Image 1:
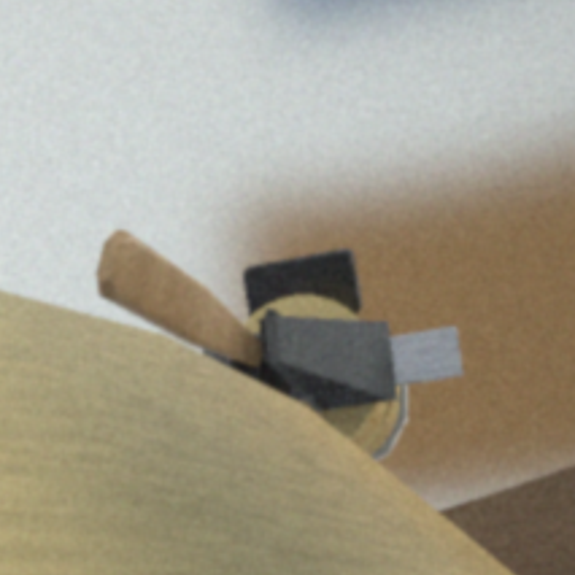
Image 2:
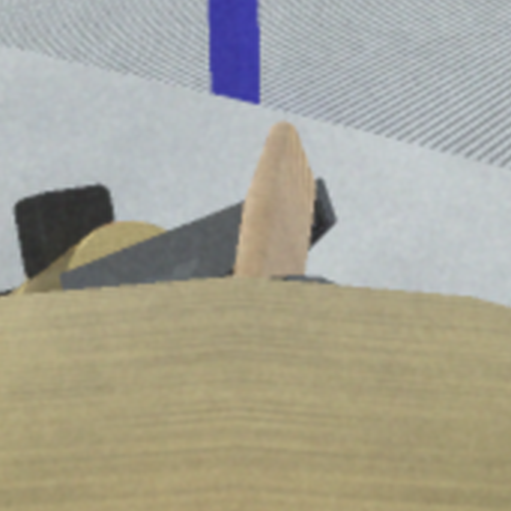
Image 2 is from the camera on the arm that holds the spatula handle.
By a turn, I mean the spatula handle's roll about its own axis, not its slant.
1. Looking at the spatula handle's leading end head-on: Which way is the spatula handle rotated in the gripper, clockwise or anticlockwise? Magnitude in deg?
20° clockwise

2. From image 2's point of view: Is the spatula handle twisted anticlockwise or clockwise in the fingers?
anticlockwise
